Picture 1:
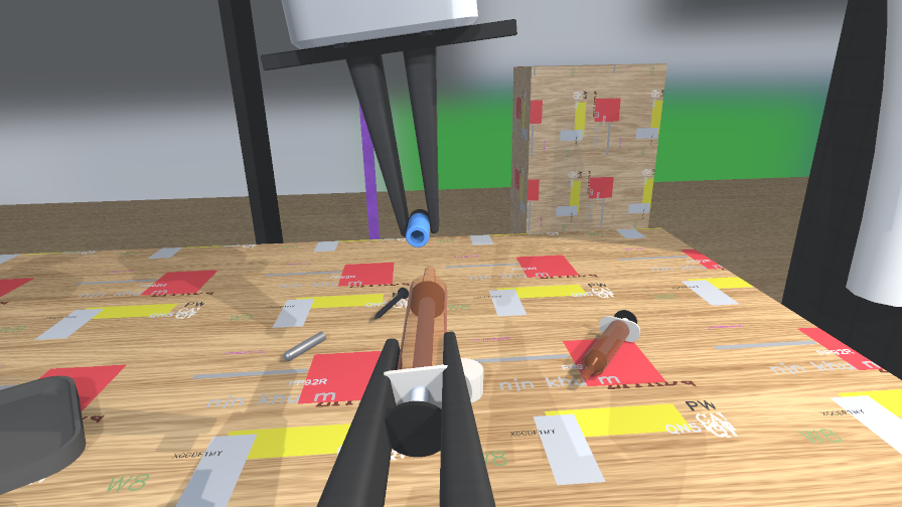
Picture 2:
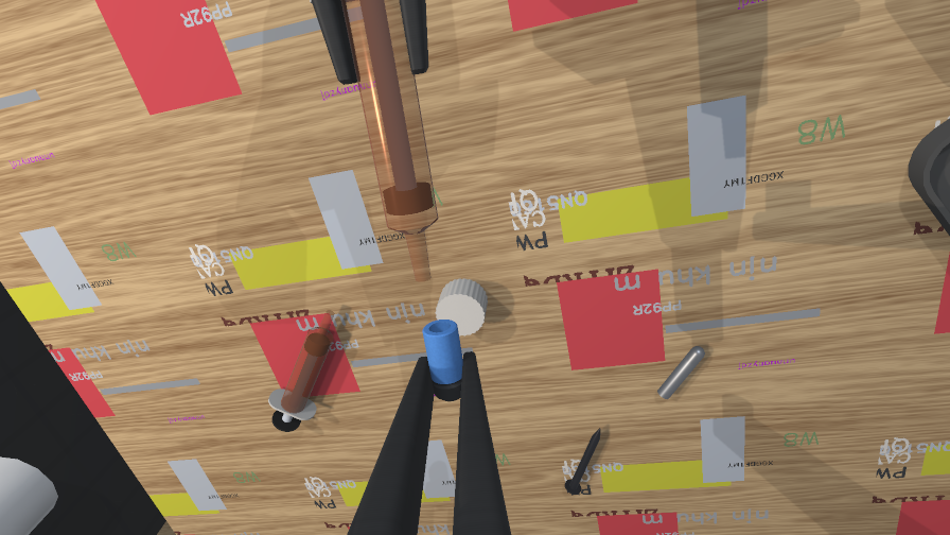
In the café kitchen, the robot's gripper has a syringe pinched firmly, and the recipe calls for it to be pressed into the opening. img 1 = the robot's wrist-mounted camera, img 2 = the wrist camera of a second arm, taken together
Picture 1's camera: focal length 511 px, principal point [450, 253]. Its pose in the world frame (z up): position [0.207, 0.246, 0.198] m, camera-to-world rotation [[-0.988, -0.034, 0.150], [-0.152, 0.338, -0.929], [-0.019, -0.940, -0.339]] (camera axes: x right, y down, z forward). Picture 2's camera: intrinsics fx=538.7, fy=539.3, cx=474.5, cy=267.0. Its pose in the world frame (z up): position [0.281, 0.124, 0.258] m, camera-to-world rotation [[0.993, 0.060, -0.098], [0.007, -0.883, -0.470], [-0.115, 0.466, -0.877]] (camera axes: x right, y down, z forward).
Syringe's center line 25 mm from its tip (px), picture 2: [408, 200]
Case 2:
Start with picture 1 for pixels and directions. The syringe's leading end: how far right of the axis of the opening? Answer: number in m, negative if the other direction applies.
0.0072
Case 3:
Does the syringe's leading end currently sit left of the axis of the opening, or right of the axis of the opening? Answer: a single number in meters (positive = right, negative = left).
0.0072
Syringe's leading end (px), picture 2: [423, 278]
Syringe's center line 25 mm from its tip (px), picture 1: [427, 299]
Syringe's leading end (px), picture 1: [430, 270]
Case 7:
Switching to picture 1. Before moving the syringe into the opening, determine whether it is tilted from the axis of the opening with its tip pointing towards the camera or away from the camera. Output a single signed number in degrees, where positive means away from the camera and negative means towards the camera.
0
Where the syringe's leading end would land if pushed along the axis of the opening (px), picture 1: [430, 259]
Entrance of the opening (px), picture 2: [439, 327]
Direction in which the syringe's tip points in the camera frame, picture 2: [0.13, 0.92, 0.37]
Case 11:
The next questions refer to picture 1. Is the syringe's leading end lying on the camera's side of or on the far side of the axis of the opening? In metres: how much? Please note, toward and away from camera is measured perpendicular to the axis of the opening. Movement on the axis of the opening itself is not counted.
0.0105 m to the far side
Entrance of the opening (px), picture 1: [417, 237]
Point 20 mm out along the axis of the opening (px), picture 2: [428, 264]
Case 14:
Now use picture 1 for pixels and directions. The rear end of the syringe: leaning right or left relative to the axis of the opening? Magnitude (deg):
0 deg
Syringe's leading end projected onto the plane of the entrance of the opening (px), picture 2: [429, 310]
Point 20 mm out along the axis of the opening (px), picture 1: [414, 255]
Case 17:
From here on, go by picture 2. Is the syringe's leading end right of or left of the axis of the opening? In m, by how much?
0.0023 m left
